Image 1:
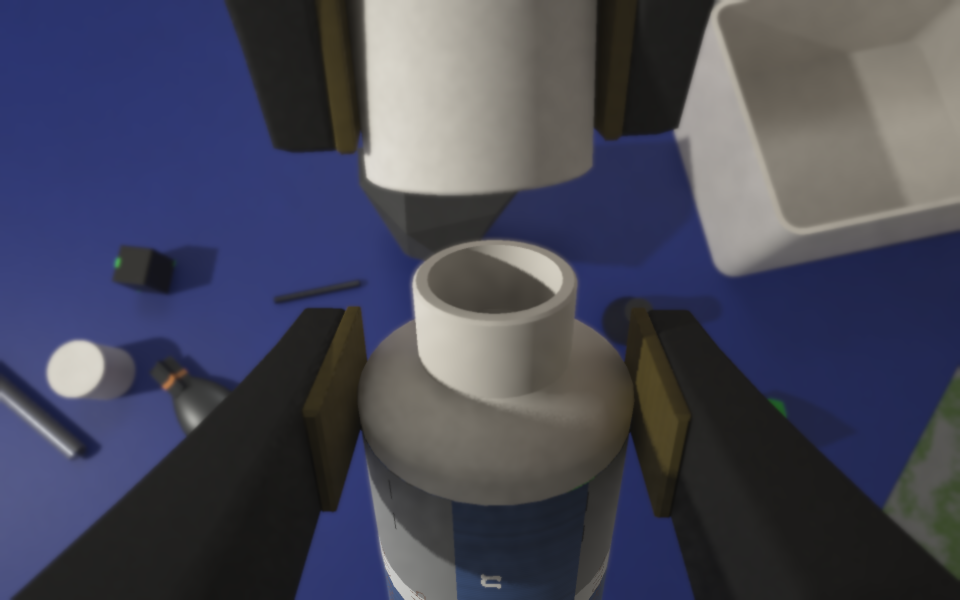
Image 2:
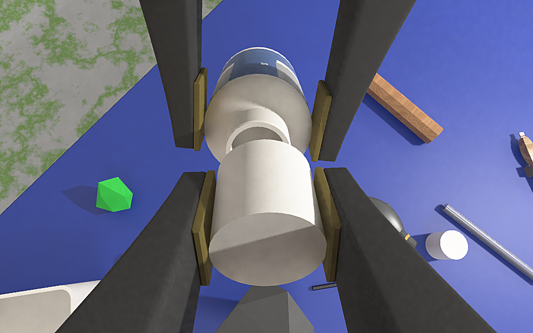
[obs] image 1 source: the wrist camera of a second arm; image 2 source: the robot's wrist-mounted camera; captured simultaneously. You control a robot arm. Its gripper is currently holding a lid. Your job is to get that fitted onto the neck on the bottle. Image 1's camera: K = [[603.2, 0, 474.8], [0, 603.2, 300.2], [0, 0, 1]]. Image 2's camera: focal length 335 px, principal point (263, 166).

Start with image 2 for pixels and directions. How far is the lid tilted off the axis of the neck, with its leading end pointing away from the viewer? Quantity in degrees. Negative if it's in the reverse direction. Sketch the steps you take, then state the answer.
If it were straight, the lid would be seen about 31° from end-on
It's seen about 41° from end-on
Its back end leans 41 - 31 = 10° away from the viewer, so its leading end points toward the viewer
Answer: -10

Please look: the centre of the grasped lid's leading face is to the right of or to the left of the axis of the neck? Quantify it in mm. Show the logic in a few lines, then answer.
Leading end at (264, 177), neck at (258, 152)
Gap along the axis ≈ 13.6 mm
Pushed straight on, it lands at (263, 154)
Its miss has a component of 5.5 px to the right
Scale that way ≈ 3.31 px/mm
Offset = 5.5 / 3.31 = 1.7 mm
Answer: right, 1.7 mm

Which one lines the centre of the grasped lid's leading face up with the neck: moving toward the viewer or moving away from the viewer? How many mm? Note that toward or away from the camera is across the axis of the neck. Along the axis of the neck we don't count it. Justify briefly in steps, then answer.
Image 2: leading end at (264, 177), neck at (258, 152)
Image 1: leading end at (479, 168), neck at (494, 276)
Let g be the gap along the axis, d the offset away from image 2's camera, and s the offset to the right in image 2
s ≈ 1.7 mm
In image 2 it looks 6.7 mm out along the axis: 0.45 g + 0.89 d - 0.02 s = 6.7
In image 1 it looks 11.9 mm out along the axis: 0.86 g + 0.5 d - 0.06 s = 11.9
Solving: g = 13.5 mm, d = 0.7 mm
Answer: toward, 0.7 mm
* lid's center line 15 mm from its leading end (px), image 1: (472, 19)
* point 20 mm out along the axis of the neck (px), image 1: (494, 111)
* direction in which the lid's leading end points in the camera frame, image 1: [0.05, 0.92, 0.40]
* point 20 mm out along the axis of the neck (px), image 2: (257, 188)
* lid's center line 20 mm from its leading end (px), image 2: (267, 236)
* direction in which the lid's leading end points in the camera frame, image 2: [-0.03, -0.63, 0.78]
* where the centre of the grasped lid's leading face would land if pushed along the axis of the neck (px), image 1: (480, 274)

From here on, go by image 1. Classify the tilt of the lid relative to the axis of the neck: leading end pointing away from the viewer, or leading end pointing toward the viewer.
toward

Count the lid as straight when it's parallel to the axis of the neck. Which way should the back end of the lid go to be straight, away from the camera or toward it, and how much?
Toward the camera, 9 degrees.

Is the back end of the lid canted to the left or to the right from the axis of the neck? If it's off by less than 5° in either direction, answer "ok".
ok

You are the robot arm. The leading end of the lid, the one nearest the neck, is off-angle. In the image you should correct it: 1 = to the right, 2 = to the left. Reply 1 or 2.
2
